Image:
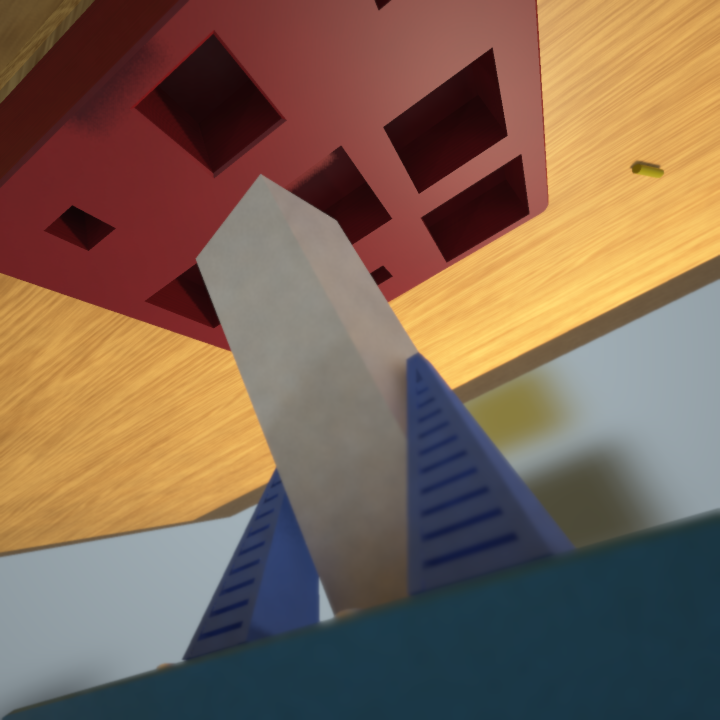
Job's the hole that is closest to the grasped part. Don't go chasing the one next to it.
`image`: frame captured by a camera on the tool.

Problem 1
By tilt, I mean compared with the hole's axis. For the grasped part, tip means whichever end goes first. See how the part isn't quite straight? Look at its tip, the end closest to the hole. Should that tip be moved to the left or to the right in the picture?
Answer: Right

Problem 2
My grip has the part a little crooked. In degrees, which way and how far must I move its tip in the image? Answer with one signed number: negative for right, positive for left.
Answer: -6°

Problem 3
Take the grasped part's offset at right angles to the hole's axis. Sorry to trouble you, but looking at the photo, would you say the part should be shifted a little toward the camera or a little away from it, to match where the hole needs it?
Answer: toward

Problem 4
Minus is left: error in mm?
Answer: 4.1 mm

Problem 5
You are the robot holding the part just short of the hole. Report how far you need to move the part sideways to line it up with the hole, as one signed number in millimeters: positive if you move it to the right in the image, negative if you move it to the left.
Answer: -4.1 mm

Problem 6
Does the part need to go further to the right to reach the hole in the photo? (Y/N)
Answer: N

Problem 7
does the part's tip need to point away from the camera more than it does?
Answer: no

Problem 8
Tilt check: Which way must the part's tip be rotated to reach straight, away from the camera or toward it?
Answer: The tip must be rotated 3° toward the camera.

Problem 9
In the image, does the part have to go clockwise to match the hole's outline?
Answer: Yes.

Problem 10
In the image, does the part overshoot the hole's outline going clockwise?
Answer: No.
